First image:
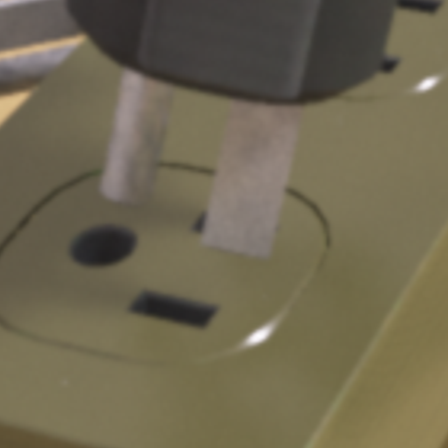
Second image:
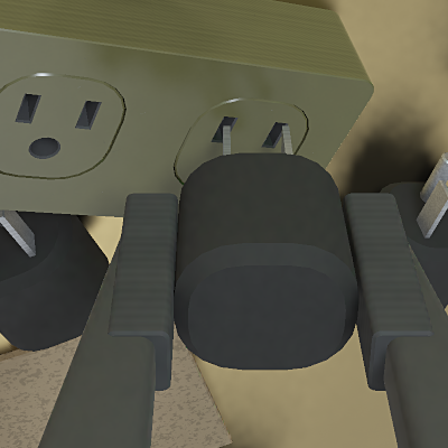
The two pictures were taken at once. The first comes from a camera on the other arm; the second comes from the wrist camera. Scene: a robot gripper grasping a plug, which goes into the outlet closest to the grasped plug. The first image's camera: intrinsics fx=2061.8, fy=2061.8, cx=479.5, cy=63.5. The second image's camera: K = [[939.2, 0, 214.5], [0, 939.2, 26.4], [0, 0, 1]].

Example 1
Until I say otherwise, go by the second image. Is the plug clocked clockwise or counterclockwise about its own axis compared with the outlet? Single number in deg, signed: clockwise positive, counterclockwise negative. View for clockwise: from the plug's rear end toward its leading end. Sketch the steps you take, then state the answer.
Across its leading end, its midline runs from [223, 157] to [287, 157]
Matched to the outlet, that would run from [224, 148] to [285, 166]
So it's rolled about 20° counterclockwise
Final answer: -20
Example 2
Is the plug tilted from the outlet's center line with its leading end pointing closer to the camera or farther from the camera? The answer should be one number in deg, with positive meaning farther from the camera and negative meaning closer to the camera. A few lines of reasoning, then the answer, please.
If it were straight, the plug would be seen about 51° from end-on
It's seen about 33° from end-on
Its rear end leans 51 - 33 = 18° closer to the camera, so its leading end points farther from the camera
Final answer: +18
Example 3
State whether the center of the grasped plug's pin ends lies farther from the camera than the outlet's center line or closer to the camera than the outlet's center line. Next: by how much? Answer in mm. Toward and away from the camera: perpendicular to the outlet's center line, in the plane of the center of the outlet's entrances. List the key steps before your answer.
The second image: leading end at [255, 157], outlet at [241, 148]
The first image: leading end at [187, 210], outlet at [156, 257]
Let g be the gap along the axis, d the offset away from the second image's camera, and s the offset to the right in the second image
s ≈ 2.3 mm
In the second image it looks 2.9 mm out along the axis: 0.77 g + 0.63 d = 2.9
In the first image it looks 3.5 mm across the axis (right is positive): -1.0 d + 0.02 s = 3.5
Solving: g = 6.6 mm, d = -3.5 mm
Final answer: Closer, 3.5 mm
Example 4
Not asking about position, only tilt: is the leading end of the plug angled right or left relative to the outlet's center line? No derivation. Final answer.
Right
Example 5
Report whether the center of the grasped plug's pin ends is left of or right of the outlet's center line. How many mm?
Right, 2.3 mm
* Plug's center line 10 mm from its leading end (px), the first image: [208, 113]
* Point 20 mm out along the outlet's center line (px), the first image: [129, 83]
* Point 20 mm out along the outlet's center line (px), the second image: [263, 218]
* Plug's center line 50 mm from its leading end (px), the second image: [266, 319]
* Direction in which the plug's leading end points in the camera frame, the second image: [0.00, -0.43, 0.90]
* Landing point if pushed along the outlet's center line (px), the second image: [248, 135]
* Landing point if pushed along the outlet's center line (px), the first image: [195, 265]
